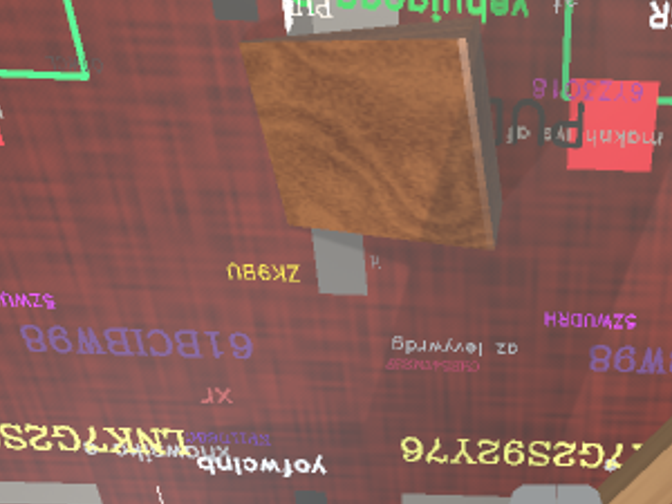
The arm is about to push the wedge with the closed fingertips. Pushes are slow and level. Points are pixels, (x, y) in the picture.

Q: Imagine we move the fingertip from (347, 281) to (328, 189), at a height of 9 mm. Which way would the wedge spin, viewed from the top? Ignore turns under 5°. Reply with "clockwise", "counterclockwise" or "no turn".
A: clockwise
